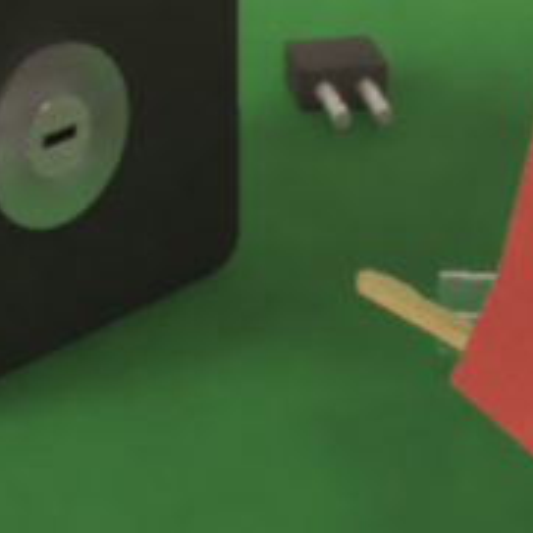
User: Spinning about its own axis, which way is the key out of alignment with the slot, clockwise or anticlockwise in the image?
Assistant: It's out clockwise.
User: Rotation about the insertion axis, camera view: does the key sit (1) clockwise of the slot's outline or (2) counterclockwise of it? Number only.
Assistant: 1
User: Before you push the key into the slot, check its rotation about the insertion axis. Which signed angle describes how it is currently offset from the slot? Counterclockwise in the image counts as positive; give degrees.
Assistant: -17°
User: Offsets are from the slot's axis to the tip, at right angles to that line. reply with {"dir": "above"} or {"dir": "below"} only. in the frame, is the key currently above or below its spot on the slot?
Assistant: {"dir": "below"}
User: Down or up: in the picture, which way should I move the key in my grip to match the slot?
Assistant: up
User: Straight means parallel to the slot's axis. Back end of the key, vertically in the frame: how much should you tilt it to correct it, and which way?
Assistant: 5°, up
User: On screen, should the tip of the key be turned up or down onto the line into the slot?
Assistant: down
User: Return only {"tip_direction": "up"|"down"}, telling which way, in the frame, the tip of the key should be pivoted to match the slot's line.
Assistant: {"tip_direction": "down"}
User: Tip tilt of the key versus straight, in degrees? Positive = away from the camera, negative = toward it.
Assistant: +8°
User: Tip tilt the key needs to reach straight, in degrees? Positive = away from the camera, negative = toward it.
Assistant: -8°
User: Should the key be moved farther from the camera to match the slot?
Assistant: No
